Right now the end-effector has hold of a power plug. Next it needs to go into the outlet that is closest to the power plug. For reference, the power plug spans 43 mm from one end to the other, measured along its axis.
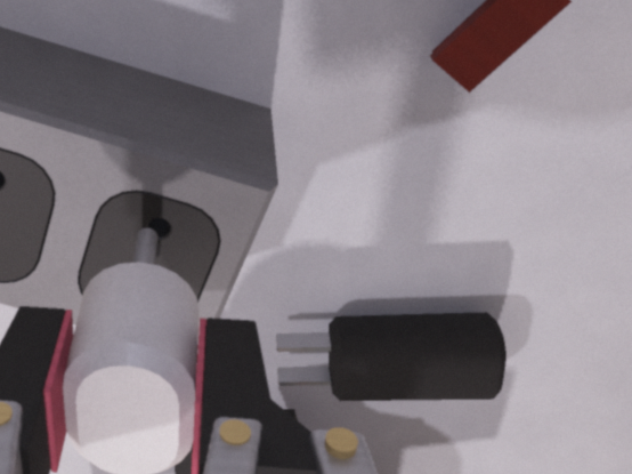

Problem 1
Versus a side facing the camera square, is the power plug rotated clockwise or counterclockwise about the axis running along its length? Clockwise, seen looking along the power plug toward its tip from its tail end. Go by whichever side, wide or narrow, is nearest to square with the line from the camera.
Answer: counterclockwise

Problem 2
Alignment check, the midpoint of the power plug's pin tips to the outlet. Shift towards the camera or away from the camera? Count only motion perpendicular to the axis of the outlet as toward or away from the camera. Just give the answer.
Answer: away

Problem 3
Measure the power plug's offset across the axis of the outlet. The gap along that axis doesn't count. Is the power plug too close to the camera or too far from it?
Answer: Too close

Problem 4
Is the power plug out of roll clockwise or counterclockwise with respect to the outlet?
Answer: counterclockwise

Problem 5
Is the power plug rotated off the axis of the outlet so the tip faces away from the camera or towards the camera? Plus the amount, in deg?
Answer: towards, 2 degrees

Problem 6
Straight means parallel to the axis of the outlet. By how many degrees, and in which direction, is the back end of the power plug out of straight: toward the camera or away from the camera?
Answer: 2°, away from the camera

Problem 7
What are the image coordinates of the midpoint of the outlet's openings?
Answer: [147, 262]

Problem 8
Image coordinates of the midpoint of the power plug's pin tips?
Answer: [147, 271]

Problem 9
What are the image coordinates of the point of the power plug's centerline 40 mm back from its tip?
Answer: [129, 409]

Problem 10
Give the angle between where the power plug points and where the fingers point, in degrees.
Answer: 1 degree

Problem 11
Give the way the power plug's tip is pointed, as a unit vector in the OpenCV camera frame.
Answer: [0.10, -0.55, 0.83]

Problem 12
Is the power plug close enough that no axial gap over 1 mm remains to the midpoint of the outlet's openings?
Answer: no

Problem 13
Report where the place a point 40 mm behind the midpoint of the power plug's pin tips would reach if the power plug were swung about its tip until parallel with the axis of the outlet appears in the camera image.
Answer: [126, 404]

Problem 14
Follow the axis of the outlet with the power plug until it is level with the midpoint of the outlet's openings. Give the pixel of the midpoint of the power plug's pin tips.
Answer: [150, 252]
